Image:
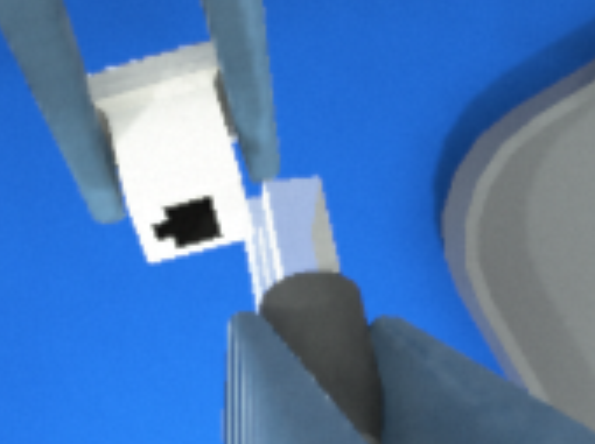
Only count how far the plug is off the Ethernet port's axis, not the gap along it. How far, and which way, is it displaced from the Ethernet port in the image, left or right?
12.2 mm right
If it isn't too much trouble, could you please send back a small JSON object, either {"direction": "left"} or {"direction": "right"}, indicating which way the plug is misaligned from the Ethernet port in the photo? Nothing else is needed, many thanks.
{"direction": "right"}
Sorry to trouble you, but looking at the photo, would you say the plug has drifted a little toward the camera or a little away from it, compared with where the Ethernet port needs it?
toward
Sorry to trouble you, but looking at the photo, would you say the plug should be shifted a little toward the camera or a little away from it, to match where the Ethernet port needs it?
away
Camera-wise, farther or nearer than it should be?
Nearer
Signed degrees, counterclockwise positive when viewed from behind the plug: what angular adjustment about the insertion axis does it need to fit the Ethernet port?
+11
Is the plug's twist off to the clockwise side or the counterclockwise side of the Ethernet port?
clockwise
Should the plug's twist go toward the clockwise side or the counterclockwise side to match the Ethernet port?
counterclockwise
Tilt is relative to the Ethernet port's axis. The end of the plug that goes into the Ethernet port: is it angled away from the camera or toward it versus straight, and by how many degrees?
Away from the camera, 7°
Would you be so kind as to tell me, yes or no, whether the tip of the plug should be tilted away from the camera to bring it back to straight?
No
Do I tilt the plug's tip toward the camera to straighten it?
Yes.
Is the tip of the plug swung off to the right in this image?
Yes.
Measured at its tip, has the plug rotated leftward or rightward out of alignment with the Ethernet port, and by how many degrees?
Rightward, 5°
